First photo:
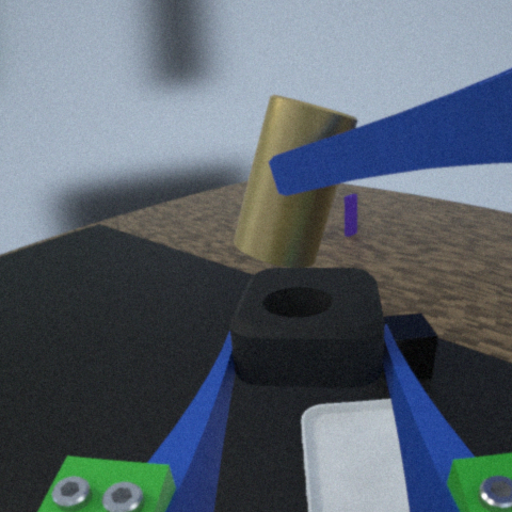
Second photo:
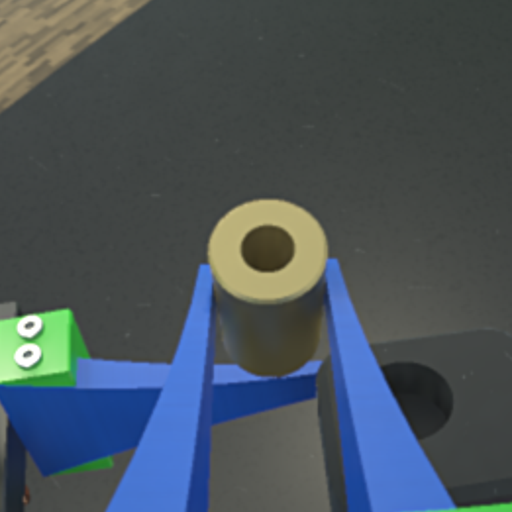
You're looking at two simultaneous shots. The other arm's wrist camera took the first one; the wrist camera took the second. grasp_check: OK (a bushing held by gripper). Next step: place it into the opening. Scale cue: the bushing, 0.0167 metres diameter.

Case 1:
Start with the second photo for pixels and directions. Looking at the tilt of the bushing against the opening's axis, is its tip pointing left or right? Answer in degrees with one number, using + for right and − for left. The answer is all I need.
-4.0
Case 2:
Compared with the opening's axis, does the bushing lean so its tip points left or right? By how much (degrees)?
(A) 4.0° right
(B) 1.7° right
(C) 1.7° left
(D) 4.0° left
D
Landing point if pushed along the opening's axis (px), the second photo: (280, 407)
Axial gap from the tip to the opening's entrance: 22 mm
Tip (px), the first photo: (274, 250)
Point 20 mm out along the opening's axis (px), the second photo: (408, 332)
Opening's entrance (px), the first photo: (297, 301)
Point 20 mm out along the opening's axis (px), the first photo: (295, 227)
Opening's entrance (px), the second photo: (404, 400)
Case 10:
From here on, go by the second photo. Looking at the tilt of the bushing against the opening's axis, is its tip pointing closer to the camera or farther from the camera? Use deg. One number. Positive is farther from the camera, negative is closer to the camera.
17.1
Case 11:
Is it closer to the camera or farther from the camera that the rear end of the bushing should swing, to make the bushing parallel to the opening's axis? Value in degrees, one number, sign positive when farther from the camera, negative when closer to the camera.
17.1
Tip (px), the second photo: (271, 332)
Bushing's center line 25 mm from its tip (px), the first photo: (308, 127)
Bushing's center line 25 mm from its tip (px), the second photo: (268, 263)
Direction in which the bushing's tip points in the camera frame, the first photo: [-0.25, 0.88, 0.40]
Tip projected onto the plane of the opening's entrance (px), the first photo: (279, 346)
